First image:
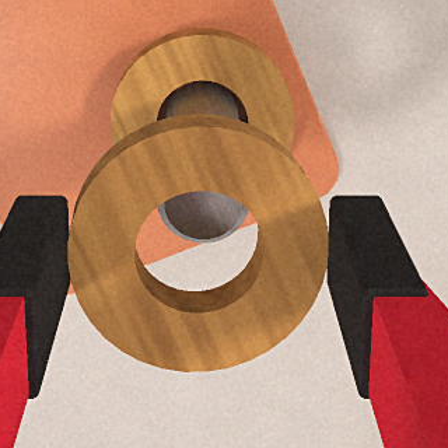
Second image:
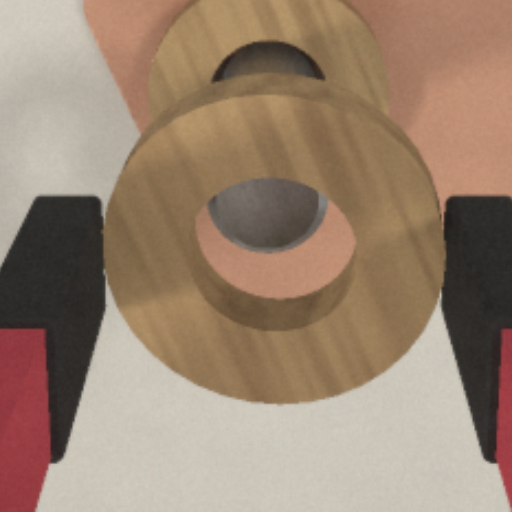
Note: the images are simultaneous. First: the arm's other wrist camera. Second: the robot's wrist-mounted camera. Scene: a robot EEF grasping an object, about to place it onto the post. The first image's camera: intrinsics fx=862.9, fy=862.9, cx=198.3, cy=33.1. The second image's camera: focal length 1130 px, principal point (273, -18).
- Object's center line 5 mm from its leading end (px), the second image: (274, 243)

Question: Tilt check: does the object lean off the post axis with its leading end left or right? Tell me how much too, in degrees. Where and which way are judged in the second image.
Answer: 4.1° right

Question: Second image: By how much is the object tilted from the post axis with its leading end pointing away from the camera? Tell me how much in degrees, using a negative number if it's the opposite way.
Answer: -2.8

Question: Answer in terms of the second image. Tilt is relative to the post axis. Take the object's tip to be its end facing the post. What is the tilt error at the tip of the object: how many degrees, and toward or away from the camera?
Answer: 2.8° toward the camera
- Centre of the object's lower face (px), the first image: (196, 233)

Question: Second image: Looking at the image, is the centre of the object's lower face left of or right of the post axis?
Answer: Right
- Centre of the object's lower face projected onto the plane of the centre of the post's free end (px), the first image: (196, 208)
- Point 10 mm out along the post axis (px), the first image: (203, 225)
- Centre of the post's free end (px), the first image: (203, 203)
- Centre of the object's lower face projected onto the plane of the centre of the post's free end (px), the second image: (276, 194)
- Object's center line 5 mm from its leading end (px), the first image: (198, 244)
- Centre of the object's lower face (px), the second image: (276, 226)
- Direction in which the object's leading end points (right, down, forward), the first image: [-0.07, -0.18, 0.98]
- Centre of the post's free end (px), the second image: (267, 201)
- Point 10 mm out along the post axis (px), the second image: (267, 229)

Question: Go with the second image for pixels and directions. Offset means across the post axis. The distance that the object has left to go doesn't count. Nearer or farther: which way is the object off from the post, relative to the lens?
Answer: Nearer

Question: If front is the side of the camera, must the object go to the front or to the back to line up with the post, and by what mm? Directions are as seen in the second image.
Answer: To the back, 1.2 mm.

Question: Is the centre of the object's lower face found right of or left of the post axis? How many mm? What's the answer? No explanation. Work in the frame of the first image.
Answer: 1.4 mm left

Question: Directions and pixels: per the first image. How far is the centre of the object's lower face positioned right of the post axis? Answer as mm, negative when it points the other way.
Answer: -1.4
